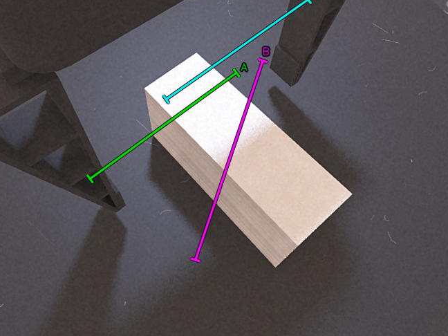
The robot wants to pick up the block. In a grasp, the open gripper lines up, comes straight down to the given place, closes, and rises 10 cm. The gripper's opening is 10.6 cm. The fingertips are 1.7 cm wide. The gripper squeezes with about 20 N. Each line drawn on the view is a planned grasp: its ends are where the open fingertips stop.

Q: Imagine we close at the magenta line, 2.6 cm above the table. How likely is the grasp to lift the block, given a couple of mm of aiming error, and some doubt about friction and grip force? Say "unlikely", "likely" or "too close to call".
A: likely
